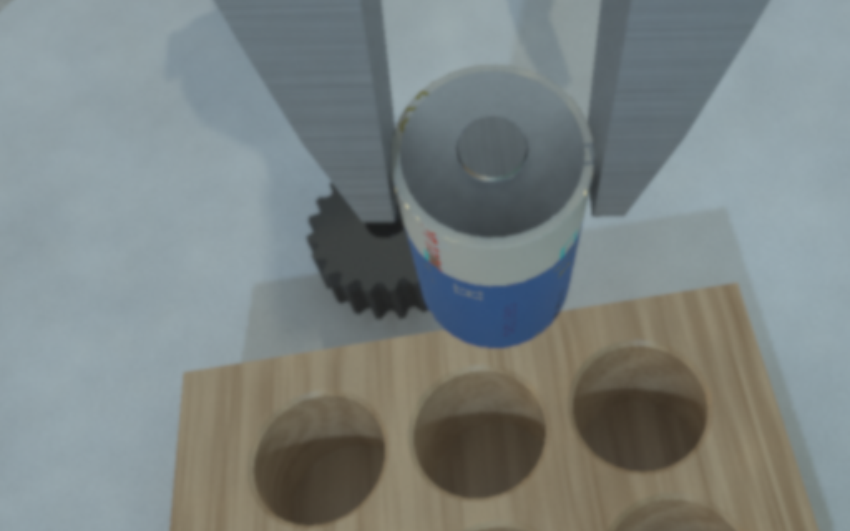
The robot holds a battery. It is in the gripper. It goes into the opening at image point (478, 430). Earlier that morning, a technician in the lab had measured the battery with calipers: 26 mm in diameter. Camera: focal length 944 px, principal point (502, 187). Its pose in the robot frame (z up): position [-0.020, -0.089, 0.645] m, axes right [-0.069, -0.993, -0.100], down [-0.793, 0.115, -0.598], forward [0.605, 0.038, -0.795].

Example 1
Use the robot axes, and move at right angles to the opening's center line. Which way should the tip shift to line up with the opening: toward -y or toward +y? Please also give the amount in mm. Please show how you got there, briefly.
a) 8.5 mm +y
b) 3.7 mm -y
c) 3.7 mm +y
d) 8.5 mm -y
Move to the right ≈ -10.0 mm, along [0.16, -0.99, 0.00]
Move away from the viewer ≈ -8.7 mm, along [0.99, 0.16, 0.00]
y: -10.0 × -0.99 + -8.7 × 0.16 = 8.5 mm
Answer: a

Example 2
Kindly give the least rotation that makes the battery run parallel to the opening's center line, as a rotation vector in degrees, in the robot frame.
[-5, 14, 0]

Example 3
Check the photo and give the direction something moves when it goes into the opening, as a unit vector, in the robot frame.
[0.00, 0.00, -1.00]

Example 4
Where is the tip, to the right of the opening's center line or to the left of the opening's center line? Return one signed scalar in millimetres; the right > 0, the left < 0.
10.0

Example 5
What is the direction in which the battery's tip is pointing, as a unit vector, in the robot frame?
[0.24, 0.08, -0.97]

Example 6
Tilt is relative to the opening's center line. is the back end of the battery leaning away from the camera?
no

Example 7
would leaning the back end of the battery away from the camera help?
yes

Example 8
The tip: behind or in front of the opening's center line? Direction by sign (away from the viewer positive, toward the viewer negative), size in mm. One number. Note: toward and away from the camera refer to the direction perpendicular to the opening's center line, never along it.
8.7

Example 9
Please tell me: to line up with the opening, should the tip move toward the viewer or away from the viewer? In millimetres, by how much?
8.7 mm toward

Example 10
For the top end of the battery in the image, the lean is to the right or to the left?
right

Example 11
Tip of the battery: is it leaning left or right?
Left.

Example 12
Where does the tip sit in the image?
(495, 276)

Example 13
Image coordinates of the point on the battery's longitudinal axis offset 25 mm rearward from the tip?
(494, 223)

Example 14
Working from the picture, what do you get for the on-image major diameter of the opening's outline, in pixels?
135

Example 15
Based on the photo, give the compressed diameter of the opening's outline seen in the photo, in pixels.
126

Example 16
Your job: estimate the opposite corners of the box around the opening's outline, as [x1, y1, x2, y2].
[412, 368, 545, 497]

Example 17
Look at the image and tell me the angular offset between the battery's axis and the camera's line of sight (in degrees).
18

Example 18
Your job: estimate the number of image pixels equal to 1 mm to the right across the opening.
4.9

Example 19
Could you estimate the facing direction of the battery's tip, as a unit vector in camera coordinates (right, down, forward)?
[0.00, 0.40, 0.92]

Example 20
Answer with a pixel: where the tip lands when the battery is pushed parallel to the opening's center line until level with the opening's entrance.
(516, 379)
